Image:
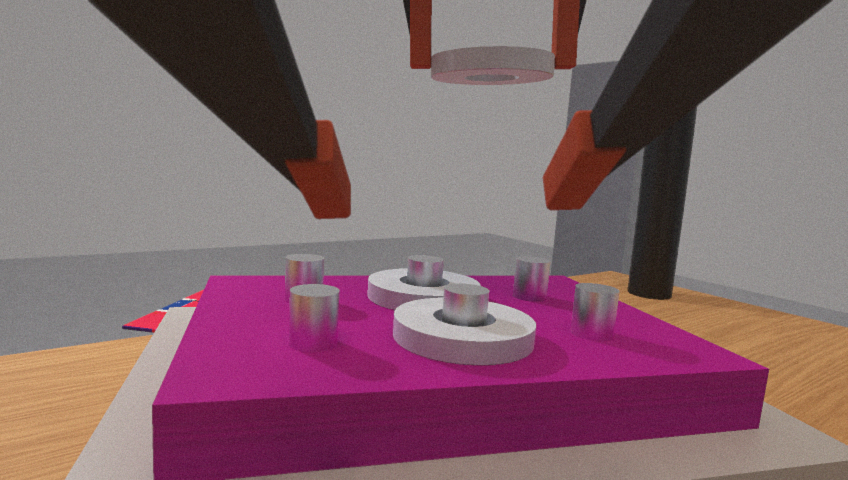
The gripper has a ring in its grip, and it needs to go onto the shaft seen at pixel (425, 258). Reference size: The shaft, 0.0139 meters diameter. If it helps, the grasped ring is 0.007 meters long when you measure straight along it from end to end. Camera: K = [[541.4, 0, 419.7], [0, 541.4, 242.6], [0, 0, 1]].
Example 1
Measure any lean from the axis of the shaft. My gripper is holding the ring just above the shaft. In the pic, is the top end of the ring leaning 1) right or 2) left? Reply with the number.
2
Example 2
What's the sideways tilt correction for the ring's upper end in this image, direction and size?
Right, 3.4°
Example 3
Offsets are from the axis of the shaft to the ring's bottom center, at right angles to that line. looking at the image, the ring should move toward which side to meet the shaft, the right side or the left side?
the left side
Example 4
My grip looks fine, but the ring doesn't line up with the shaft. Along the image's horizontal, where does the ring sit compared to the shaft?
To the right of it.
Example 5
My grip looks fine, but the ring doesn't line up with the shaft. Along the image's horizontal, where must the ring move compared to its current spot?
To the left of it.
